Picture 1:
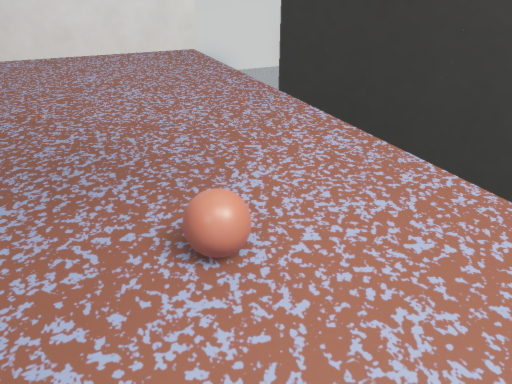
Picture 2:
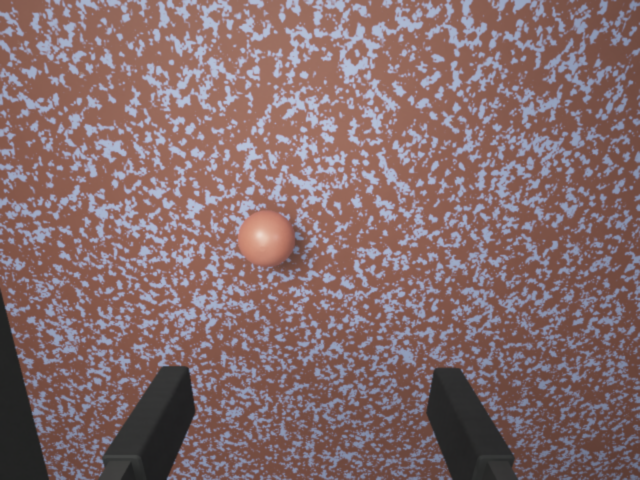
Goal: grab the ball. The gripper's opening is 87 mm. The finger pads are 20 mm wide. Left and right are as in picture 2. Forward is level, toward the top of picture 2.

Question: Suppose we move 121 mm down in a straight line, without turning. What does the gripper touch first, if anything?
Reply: The ball
